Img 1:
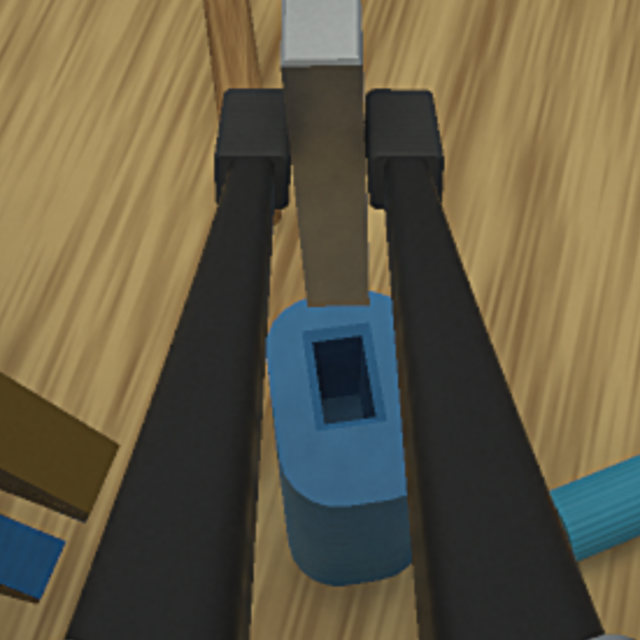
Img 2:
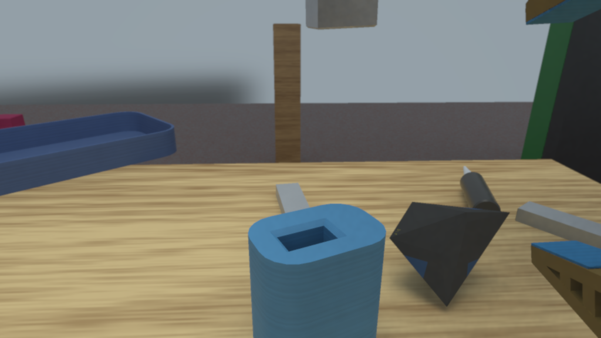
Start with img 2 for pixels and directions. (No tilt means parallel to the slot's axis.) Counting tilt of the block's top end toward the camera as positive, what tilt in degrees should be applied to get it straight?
-3°
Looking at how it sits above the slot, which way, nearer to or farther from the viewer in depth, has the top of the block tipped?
Toward the viewer
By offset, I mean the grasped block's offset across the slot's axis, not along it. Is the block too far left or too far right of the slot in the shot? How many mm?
Right, 9.0 mm
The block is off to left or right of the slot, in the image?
Right
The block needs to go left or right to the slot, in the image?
Left
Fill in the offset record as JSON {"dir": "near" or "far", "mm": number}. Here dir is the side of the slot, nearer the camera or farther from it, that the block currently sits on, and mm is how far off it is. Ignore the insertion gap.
{"dir": "far", "mm": 2.1}
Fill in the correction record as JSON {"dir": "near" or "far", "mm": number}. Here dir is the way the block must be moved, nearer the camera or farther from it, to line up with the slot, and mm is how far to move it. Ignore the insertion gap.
{"dir": "near", "mm": 2.1}
